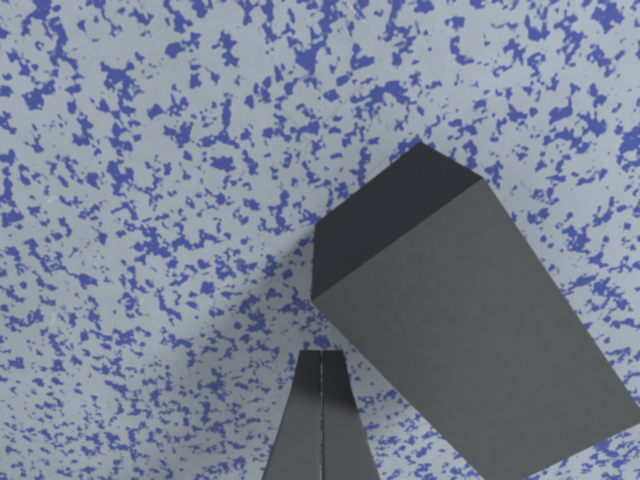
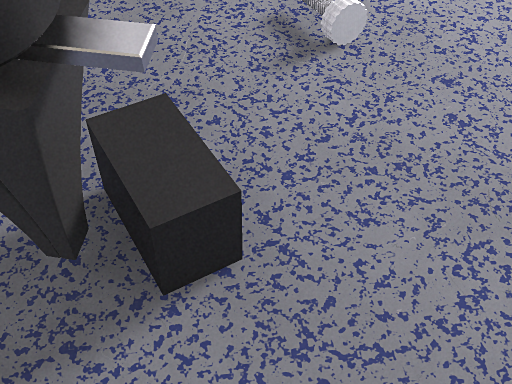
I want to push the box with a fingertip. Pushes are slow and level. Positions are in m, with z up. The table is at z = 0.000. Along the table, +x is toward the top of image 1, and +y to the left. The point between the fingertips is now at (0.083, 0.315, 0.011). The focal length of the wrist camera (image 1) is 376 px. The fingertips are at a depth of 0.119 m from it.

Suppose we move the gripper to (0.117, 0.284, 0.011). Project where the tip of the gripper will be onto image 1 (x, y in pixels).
(432, 270)

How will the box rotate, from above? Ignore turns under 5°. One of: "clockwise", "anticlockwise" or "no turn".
clockwise

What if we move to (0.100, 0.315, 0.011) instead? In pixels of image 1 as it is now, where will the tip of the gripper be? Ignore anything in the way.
(321, 321)

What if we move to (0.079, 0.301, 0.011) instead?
(365, 375)
